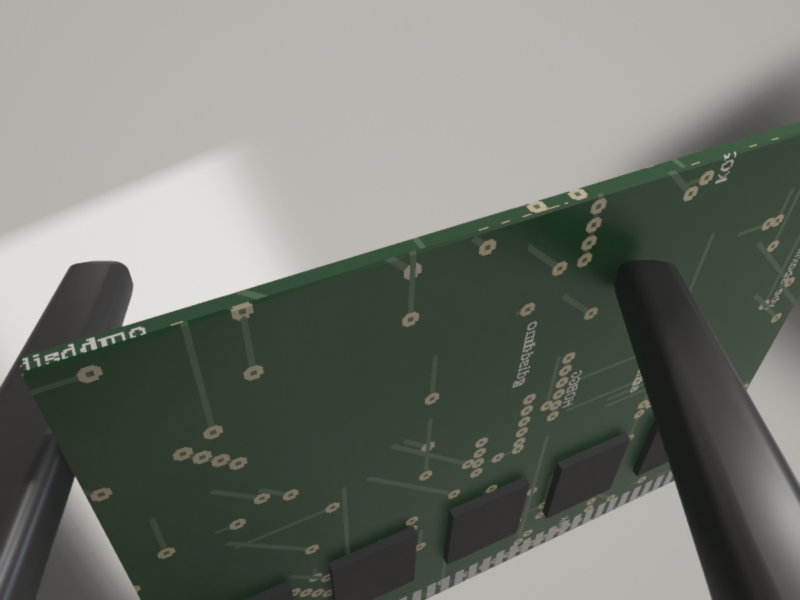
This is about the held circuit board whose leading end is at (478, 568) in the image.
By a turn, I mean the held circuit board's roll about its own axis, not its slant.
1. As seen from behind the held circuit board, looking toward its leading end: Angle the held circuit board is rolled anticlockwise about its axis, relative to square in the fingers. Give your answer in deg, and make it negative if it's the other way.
+25
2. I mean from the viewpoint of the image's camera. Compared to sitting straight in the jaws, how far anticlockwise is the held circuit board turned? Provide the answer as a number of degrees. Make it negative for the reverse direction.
+25
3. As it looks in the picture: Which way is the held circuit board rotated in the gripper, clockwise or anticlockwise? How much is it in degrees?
anticlockwise, 25°
